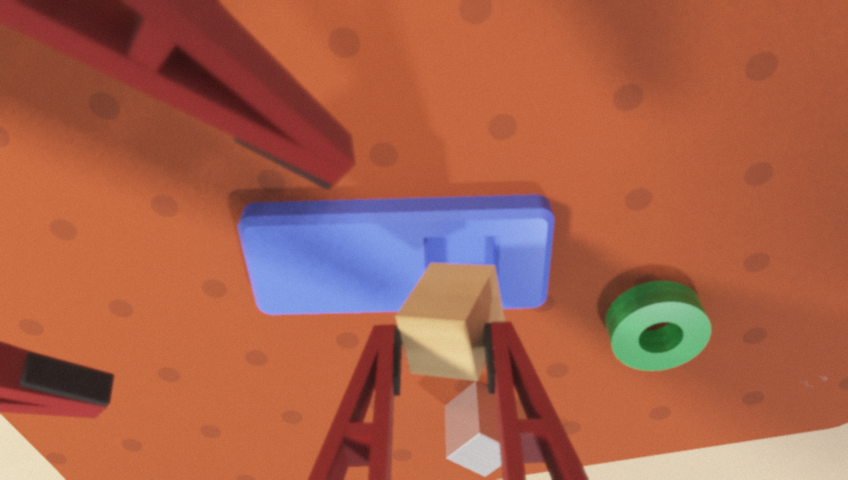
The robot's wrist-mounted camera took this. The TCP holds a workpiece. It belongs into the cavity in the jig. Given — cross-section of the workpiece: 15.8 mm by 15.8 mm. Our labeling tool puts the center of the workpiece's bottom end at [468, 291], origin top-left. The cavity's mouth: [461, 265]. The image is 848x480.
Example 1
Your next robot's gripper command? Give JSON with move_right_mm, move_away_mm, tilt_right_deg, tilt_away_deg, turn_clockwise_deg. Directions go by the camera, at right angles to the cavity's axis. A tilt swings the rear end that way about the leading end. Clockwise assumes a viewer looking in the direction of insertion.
{"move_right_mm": -1.2, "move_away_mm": 5.0, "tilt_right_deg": 21, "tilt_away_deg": 6, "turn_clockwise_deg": 11}
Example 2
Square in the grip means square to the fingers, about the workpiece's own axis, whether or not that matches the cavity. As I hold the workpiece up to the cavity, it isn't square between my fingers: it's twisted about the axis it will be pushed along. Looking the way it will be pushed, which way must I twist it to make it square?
Clockwise
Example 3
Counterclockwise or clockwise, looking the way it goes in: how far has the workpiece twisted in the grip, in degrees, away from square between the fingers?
counterclockwise, 10 degrees
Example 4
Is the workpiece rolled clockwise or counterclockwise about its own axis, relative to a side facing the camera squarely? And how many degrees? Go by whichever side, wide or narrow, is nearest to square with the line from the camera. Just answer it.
Counterclockwise, 33°
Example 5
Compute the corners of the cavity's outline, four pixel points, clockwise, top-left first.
[427, 240], [496, 238], [494, 289], [429, 291]
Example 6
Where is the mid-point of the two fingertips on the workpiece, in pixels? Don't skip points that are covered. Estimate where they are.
[442, 333]
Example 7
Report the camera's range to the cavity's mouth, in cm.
18.1 cm
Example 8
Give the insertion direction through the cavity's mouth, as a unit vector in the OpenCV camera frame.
[0.00, -0.61, 0.79]
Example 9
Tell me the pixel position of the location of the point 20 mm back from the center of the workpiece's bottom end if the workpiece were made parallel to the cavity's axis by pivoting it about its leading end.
[473, 354]
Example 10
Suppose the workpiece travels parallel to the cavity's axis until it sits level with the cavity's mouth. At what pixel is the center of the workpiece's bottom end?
[465, 250]
